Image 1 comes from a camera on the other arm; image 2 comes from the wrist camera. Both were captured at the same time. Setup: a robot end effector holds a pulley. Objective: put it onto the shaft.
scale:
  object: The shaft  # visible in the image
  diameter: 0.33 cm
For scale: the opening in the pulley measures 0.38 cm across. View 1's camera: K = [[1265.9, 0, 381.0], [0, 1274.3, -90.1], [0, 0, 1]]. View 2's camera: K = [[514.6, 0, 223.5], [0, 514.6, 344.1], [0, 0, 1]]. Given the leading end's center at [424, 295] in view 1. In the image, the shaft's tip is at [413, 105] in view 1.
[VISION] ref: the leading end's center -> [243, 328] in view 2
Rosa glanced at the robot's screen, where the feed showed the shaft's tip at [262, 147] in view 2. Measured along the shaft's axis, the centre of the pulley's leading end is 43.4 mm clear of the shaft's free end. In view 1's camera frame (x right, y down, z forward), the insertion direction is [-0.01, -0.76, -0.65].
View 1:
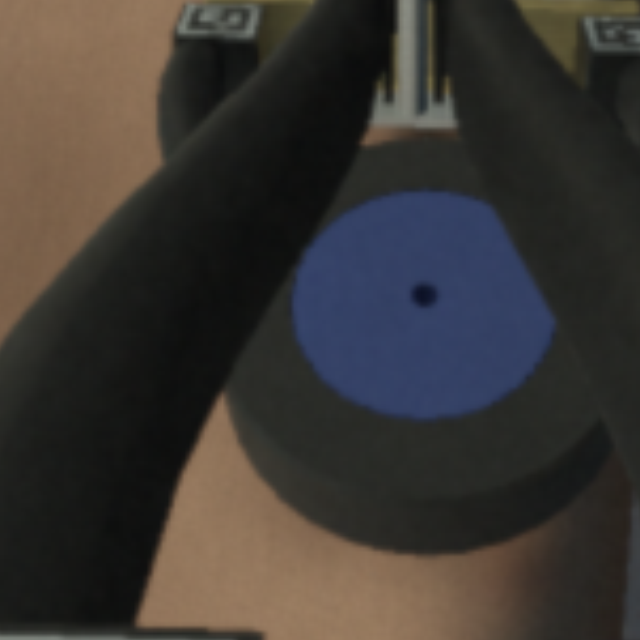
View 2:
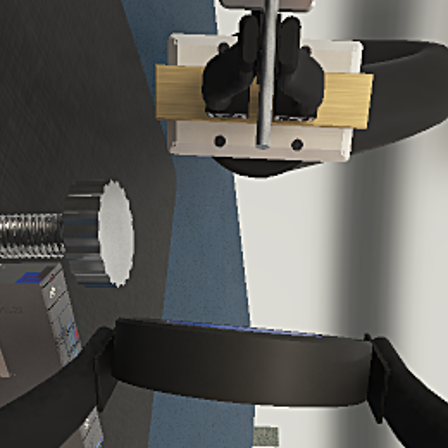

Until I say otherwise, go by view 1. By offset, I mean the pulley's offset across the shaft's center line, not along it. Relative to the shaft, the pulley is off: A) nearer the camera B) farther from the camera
B

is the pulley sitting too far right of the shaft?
yes

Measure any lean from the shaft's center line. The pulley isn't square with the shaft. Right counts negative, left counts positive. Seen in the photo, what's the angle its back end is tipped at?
-2°

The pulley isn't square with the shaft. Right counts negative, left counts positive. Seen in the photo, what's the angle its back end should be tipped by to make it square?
2°

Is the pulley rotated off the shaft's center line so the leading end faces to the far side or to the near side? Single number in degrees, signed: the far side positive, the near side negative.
3

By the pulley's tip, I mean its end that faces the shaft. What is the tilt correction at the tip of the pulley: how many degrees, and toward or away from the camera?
3° toward the camera
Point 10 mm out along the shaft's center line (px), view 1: [412, 162]
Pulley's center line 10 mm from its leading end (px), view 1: [425, 338]
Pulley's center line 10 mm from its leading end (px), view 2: [239, 371]
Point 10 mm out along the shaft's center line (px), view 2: [259, 189]
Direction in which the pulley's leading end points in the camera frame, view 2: [0.10, -0.99, -0.06]
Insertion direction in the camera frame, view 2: [0.06, -1.00, -0.01]
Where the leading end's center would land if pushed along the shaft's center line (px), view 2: [255, 140]
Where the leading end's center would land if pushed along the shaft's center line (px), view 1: [430, 80]

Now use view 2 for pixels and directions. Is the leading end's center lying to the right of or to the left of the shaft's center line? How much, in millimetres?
Left, 1.8 mm

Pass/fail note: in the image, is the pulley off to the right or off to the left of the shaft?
Off to the left

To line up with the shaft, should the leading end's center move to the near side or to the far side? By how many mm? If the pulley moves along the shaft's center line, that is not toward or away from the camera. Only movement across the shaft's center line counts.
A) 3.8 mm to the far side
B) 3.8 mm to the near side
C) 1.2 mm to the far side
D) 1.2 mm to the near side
A

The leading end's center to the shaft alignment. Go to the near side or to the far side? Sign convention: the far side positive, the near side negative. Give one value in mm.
3.8
